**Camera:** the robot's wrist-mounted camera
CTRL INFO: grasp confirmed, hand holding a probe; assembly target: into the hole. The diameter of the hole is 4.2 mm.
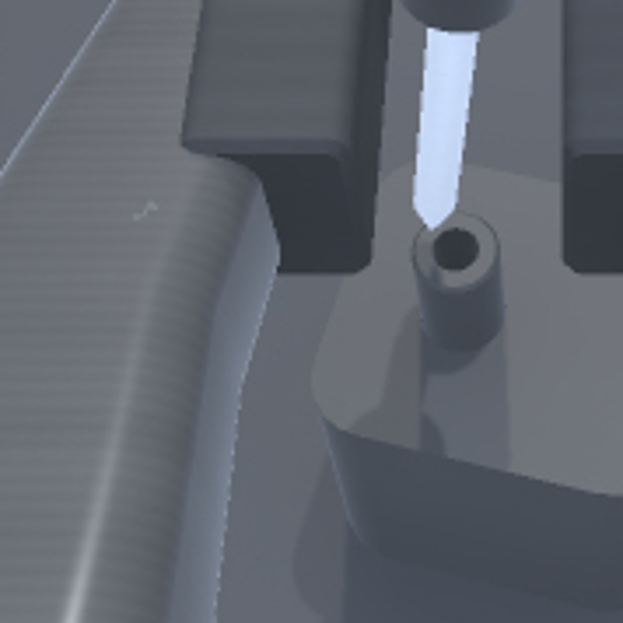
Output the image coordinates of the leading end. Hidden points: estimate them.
(431, 226)
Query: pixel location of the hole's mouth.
(455, 249)
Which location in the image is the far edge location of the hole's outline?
(452, 228)
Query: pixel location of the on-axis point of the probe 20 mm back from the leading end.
(443, 122)
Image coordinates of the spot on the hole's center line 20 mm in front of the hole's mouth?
(441, 129)
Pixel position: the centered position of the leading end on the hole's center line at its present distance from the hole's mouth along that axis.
(454, 236)
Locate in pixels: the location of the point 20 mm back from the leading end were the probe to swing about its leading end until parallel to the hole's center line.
(415, 102)
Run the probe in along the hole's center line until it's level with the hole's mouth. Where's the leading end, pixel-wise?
(433, 239)
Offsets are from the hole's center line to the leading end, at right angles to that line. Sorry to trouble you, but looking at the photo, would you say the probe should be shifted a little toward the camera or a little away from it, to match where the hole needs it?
toward
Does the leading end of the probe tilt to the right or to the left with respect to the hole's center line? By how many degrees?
left, 6 degrees
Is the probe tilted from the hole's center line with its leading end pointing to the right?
no
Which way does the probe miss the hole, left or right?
left
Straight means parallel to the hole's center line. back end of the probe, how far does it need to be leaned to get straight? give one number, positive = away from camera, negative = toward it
+6°
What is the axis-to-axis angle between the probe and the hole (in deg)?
8 degrees
